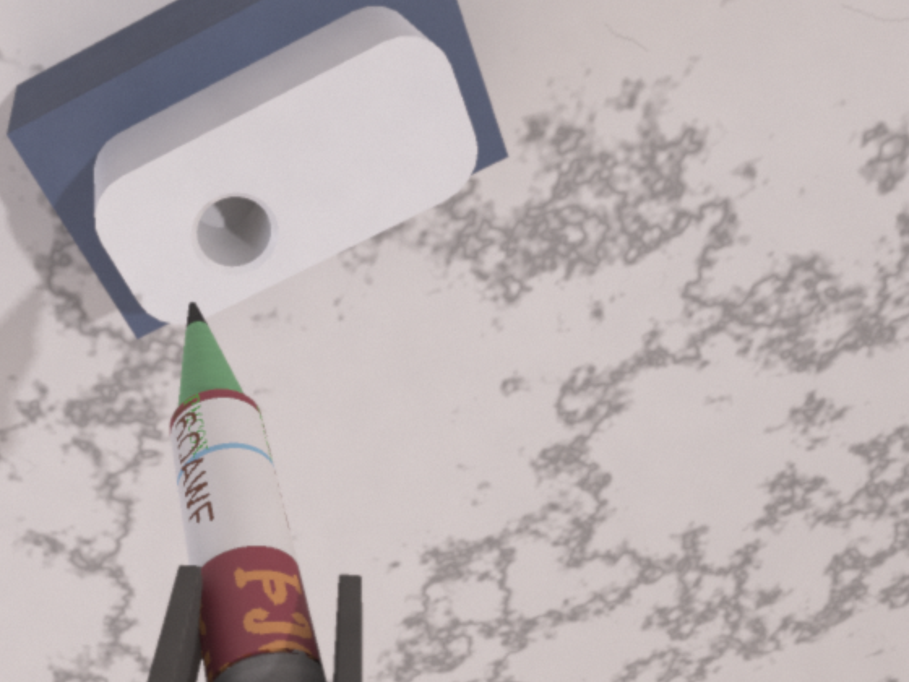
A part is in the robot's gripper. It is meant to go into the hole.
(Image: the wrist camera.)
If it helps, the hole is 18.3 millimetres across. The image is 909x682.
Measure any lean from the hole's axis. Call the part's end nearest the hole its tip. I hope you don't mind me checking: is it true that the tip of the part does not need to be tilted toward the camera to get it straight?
Yes
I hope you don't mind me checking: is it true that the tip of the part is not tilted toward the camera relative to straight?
No
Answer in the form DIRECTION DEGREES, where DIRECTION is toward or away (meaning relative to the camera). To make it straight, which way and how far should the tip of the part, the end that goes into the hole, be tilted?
away 9
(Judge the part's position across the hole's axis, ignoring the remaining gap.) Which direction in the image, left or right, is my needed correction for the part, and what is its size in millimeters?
Right, 13.3 mm
